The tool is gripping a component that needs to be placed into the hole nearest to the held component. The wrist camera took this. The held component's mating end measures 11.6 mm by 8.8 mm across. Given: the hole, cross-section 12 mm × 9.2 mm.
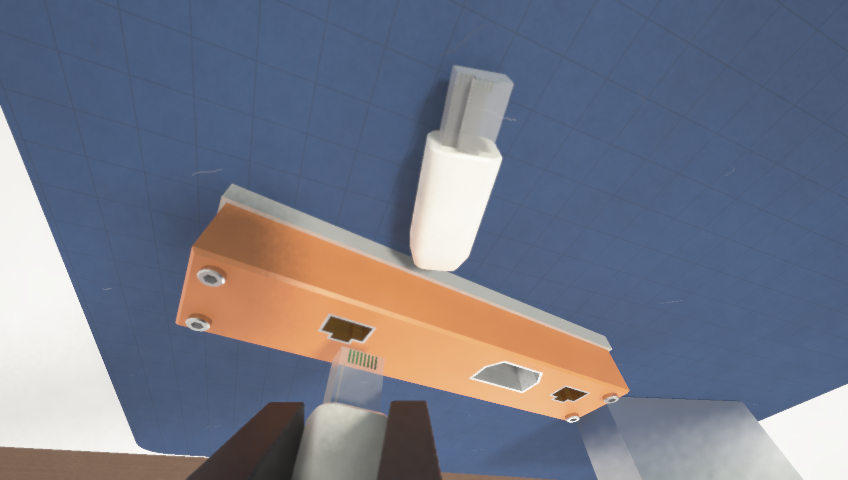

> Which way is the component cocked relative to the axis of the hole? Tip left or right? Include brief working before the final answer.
Tip at [359, 357]
20 mm back along its center line: [345, 444]
If it were straight, that would be at [348, 444]
The difference has a component of 3.6 px left
At about 4.84 px/mm, that's 3.6 / 4.84 = 0.7 mm
Its rear end leans asin(0.7 / 20) = 2° that way, so its tip points right
Final answer: Right

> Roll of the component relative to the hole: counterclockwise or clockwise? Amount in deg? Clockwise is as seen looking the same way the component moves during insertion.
Counterclockwise, 1°

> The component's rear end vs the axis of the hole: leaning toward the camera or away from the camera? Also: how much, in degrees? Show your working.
Tip at [359, 357]
20 mm back along its center line: [345, 444]
If it were straight, that would be at [348, 444]
The difference has a component of 0.2 px toward the camera
At about 1.8 px/mm, that's 0.2 / 1.8 = 0.1 mm
Its rear end leans asin(0.1 / 20) = 0° that way
Final answer: 0°

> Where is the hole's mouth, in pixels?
[347, 329]

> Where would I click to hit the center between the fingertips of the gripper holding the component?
[347, 448]

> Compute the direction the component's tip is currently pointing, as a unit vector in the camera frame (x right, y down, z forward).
[-0.02, -0.62, 0.78]

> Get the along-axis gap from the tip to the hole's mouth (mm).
7.8 mm

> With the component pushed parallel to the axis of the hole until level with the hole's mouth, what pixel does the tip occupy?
[362, 332]
